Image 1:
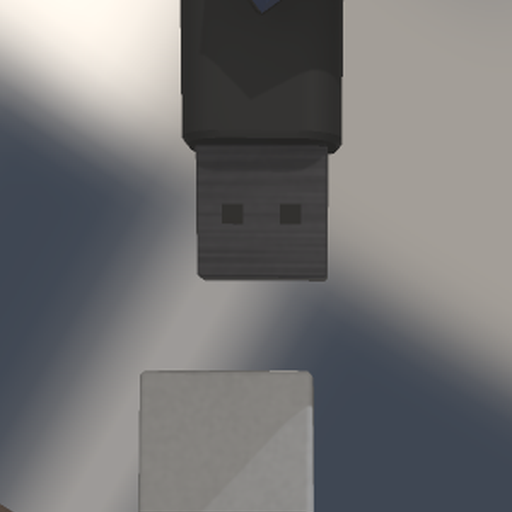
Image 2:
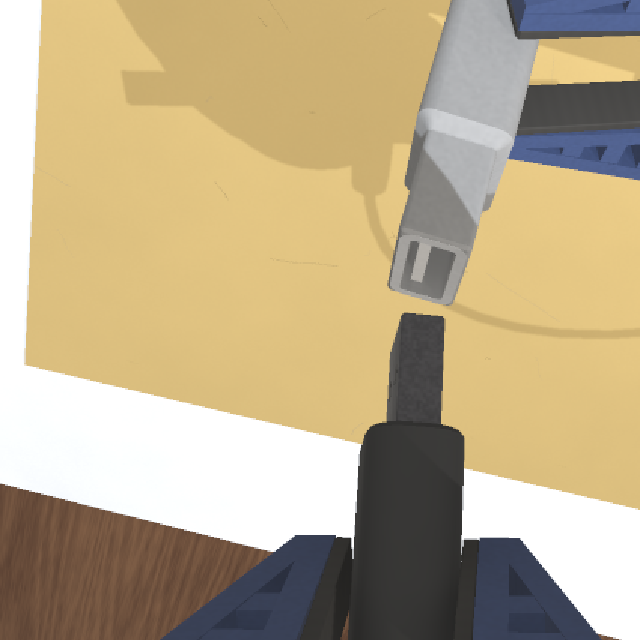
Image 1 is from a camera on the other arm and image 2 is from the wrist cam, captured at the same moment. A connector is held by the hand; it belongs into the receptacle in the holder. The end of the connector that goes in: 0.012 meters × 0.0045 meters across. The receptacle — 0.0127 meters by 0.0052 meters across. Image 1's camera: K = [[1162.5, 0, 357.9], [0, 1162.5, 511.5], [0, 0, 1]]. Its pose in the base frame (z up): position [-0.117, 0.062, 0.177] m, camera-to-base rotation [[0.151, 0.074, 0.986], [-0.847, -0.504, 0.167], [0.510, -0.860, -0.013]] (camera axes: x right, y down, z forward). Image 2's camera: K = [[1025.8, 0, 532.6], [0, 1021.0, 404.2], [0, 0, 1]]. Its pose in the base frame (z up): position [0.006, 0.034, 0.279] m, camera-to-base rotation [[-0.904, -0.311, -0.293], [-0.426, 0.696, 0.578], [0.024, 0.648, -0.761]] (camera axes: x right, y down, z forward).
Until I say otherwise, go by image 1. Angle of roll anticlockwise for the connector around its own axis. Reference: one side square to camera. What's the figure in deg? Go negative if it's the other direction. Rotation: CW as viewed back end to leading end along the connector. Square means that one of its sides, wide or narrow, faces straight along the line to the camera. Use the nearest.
-4.3
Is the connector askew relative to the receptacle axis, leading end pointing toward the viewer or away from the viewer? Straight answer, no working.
away
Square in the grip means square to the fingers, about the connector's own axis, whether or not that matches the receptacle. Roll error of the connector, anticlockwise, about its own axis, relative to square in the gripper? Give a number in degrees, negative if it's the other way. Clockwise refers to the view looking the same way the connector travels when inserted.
-11.7
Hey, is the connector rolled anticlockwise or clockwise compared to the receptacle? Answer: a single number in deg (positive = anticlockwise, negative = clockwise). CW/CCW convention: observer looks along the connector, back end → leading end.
-0.9
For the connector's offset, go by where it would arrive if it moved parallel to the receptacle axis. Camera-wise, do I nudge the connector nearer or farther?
farther
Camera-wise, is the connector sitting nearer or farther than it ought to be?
nearer
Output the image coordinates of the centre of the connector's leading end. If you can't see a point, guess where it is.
(263, 279)
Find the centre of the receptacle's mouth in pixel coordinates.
(229, 378)
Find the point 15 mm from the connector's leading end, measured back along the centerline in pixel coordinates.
(262, 114)
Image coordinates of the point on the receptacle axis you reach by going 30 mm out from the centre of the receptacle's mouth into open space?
(232, 69)
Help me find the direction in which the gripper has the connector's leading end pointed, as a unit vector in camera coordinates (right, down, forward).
[-0.01, 0.99, 0.12]
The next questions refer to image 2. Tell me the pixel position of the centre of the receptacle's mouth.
(426, 271)
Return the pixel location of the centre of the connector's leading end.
(416, 335)
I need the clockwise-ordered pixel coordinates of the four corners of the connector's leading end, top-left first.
(401, 311), (445, 315), (429, 356), (389, 353)
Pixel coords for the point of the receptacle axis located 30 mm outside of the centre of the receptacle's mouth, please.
(358, 521)
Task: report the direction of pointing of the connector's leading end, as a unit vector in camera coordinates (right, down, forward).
[0.01, -0.95, 0.32]
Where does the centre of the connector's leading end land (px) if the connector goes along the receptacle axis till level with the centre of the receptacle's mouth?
(436, 260)
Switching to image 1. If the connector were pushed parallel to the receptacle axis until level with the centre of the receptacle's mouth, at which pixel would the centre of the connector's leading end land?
(263, 377)
